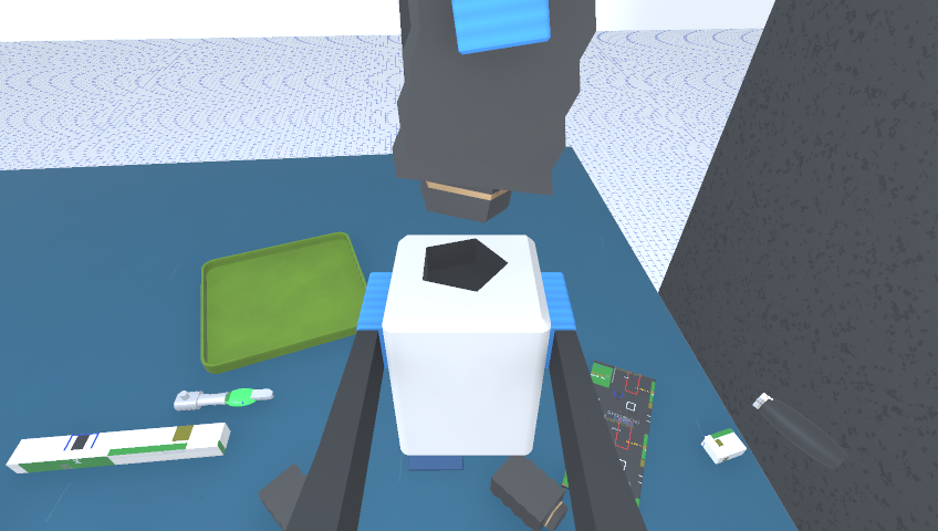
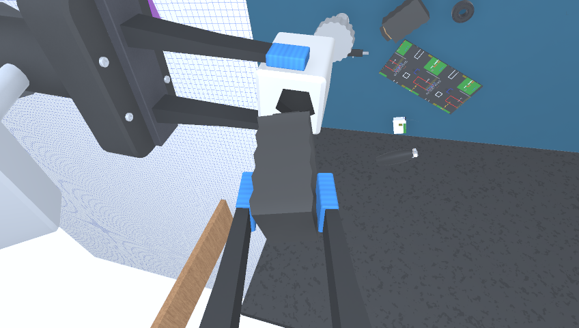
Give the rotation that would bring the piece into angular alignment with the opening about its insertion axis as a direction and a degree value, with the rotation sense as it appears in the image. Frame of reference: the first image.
clockwise 9 deg
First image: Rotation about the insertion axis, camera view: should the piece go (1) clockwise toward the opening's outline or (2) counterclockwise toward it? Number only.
1
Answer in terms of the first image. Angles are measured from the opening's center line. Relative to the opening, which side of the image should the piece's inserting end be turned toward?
Right
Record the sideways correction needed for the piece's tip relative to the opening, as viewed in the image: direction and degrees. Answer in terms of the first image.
Right, 10°
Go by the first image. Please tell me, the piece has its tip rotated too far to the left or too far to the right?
Too far to the left.
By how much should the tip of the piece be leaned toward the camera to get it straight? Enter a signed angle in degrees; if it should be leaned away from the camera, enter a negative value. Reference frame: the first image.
-11°
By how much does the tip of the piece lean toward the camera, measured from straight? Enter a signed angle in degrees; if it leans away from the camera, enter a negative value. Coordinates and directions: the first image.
11°
